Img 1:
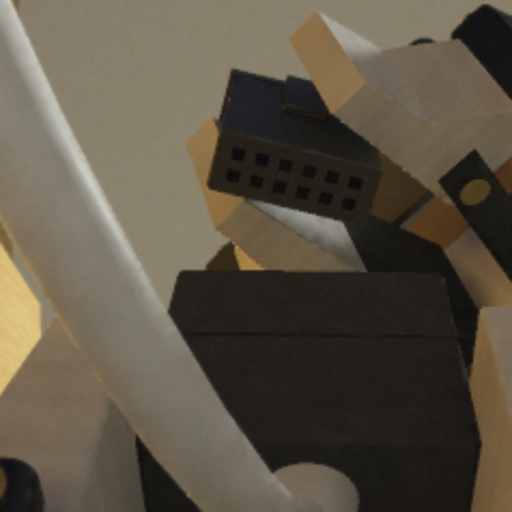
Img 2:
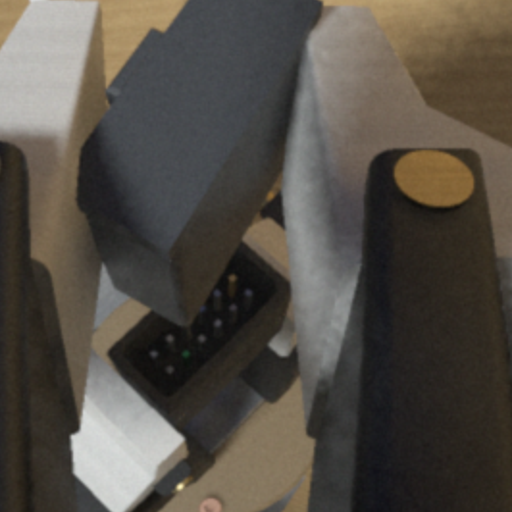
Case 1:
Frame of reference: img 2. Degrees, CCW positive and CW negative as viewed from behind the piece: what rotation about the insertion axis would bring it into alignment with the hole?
-14°
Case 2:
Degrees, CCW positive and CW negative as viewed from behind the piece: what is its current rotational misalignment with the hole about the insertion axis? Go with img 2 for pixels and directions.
14°
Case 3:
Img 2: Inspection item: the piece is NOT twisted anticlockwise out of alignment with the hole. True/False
False
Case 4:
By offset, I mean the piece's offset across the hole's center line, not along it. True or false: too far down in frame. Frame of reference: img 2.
False
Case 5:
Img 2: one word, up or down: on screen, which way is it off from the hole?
up
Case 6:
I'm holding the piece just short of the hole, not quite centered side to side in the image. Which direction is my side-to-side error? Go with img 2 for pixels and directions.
Rightward.
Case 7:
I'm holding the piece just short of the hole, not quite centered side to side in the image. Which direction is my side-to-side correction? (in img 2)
Leftward.
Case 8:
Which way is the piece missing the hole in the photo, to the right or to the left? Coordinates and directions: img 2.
It's missing it to the right.
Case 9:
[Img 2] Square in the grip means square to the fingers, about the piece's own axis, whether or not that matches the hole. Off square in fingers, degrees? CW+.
+29°
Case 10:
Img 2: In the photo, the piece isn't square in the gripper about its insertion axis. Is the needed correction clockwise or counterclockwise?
Counterclockwise
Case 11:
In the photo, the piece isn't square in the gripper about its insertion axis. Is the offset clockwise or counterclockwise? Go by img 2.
Clockwise
